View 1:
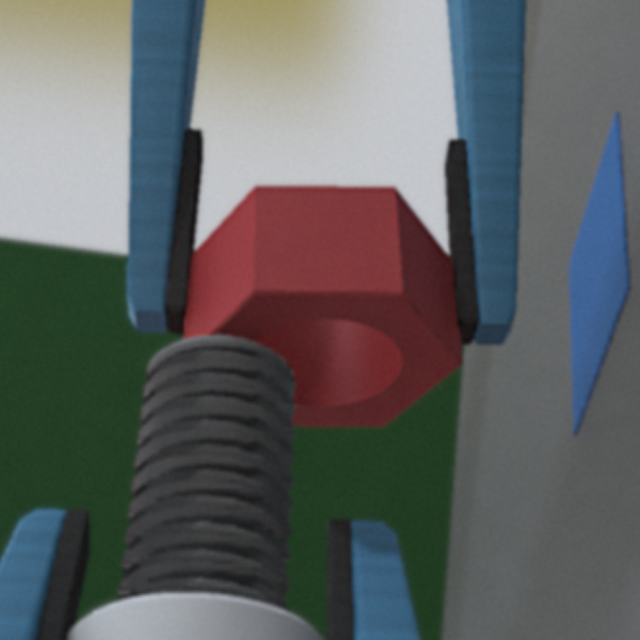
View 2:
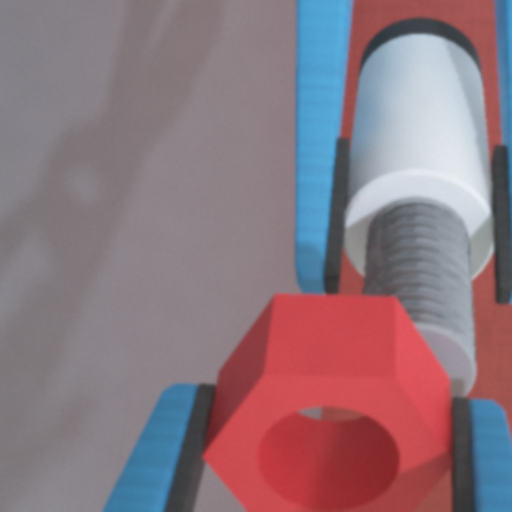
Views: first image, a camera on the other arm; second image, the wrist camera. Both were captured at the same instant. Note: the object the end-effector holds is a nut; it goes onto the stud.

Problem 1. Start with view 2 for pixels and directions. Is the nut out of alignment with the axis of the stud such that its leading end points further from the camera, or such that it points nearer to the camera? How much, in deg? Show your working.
Leading end at [334, 372]
10 mm back along its center line: [330, 435]
If it were straight, that would be at [327, 435]
The difference has a component of 0.0 px further from the camera
At about 6.18 px/mm, that's 0.0 / 6.18 = 0.0 mm
Its rear end leans asin(0.0 / 10) = 0° that way
Final answer: 0°
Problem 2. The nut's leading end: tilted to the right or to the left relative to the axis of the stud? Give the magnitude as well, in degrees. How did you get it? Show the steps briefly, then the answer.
Leading end at [334, 372]
10 mm back along its center line: [330, 435]
If it were straight, that would be at [327, 435]
The difference has a component of 2.9 px to the right
At about 8.34 px/mm, that's 2.9 / 8.34 = 0.3 mm
Its rear end leans asin(0.3 / 10) = 2° that way, so its leading end points to the left
Final answer: 2° left
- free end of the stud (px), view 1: [221, 373]
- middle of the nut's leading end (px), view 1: [323, 364]
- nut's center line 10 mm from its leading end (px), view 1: [321, 285]
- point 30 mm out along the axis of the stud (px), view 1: [238, 154]
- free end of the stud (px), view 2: [416, 372]
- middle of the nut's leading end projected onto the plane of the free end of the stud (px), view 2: [334, 365]
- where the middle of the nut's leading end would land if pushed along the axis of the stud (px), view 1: [323, 375]
